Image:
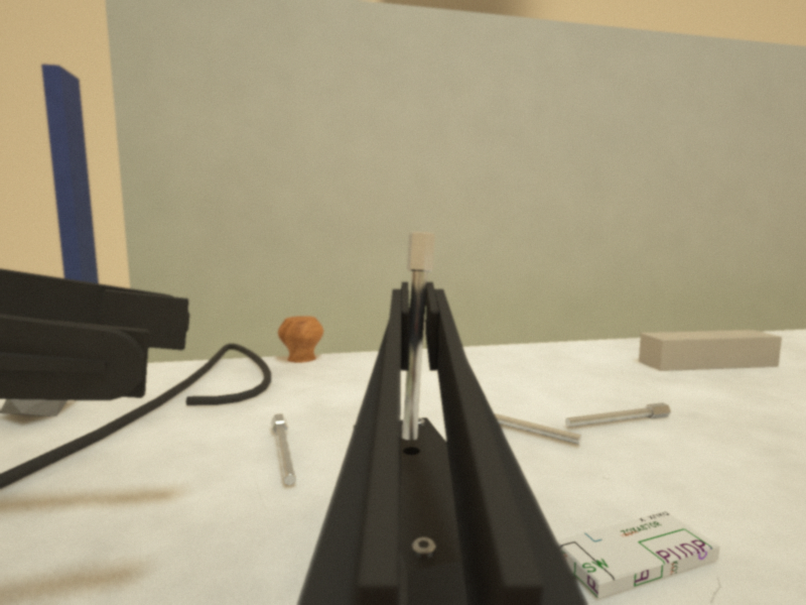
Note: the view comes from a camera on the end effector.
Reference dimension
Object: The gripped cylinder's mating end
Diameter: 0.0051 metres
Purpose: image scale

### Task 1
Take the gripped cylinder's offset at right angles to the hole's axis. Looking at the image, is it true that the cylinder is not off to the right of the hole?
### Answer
Yes
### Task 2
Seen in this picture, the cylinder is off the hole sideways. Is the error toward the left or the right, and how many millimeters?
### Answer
Toward the left, 0.6 mm
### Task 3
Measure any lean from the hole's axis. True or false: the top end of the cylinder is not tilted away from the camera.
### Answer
False
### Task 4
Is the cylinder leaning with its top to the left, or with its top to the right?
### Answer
Top to the right
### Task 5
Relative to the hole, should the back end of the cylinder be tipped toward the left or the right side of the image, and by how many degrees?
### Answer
Toward the left side, 3.4 degrees
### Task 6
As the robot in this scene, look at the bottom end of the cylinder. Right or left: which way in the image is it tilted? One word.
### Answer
left
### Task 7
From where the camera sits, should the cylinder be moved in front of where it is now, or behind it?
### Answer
behind
